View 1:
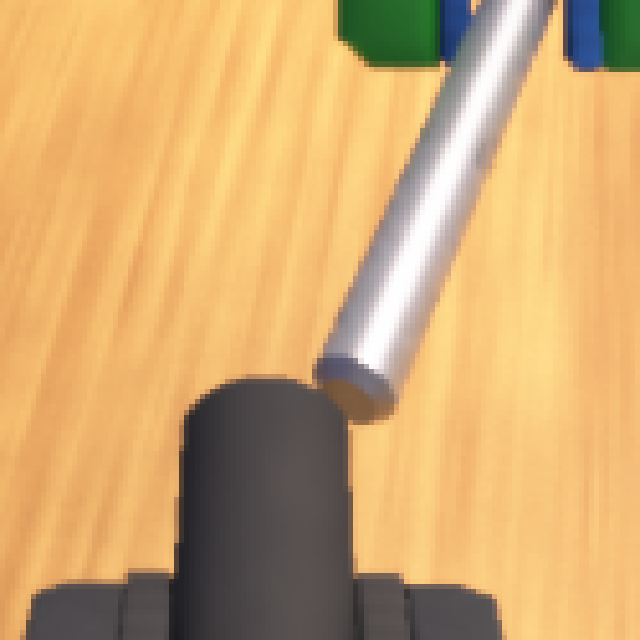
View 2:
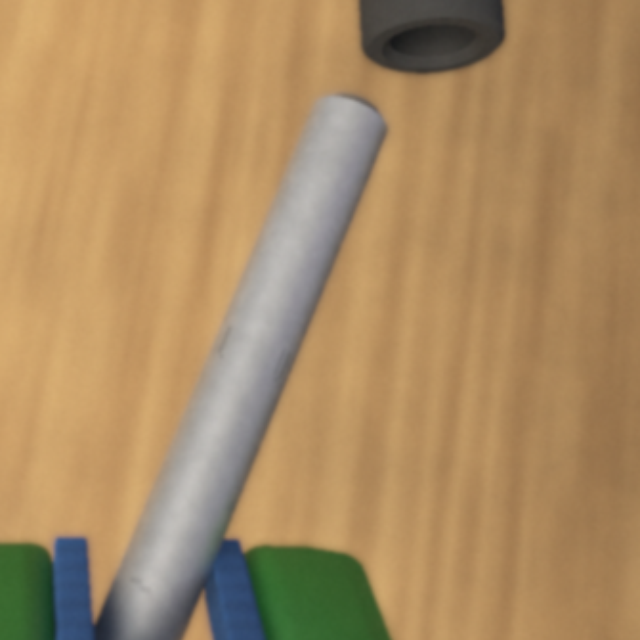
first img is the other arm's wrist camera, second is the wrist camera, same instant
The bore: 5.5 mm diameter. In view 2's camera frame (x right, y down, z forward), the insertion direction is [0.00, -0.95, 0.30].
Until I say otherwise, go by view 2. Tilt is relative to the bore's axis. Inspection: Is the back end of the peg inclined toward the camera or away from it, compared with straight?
The back end is inclined 6° toward the camera.
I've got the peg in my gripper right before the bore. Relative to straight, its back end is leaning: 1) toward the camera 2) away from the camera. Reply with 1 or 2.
1
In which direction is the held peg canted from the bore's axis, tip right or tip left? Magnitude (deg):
22° right
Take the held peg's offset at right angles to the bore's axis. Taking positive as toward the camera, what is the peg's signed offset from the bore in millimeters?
-1 mm
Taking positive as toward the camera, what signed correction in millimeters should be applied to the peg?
+1 mm
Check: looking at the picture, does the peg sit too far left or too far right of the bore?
Too far left
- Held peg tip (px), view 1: (348,401)
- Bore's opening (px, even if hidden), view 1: (265,426)
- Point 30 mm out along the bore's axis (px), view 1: (268,31)
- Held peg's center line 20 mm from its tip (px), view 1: (455,150)
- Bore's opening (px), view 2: (433,47)
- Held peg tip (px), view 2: (355,107)
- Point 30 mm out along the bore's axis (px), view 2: (462,507)
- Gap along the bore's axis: 3 mm
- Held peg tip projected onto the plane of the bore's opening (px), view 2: (352,61)
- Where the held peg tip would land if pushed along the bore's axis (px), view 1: (350,455)
